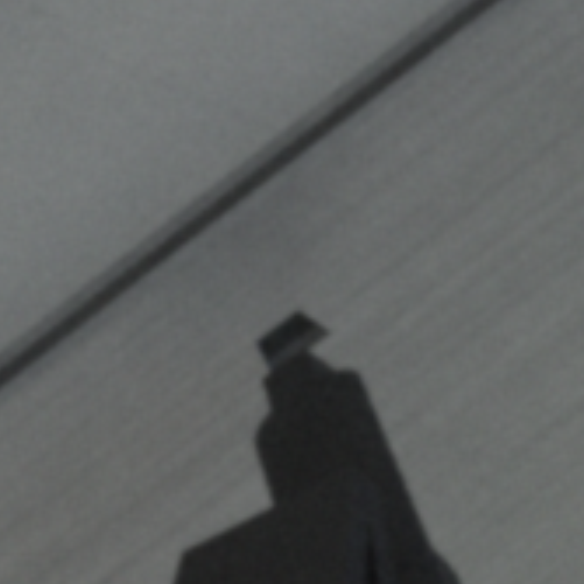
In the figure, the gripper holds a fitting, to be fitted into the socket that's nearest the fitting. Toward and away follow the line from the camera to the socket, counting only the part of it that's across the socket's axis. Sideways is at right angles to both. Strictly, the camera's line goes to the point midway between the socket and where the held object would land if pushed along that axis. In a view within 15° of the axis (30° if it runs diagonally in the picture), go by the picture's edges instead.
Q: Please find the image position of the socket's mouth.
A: [289, 340]
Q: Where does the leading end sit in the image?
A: [295, 375]
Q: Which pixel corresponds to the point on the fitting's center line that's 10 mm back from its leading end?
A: [320, 446]
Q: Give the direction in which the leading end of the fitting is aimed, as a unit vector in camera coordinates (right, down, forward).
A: [-0.15, -0.37, 0.92]
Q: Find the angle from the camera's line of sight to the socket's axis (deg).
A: 36°
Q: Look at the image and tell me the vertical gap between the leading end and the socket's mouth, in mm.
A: 7.5 mm
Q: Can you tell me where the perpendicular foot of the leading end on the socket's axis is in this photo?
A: [310, 388]
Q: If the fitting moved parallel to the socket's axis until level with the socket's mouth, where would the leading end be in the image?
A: [274, 327]
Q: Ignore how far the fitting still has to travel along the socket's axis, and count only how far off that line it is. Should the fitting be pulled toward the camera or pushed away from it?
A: pushed
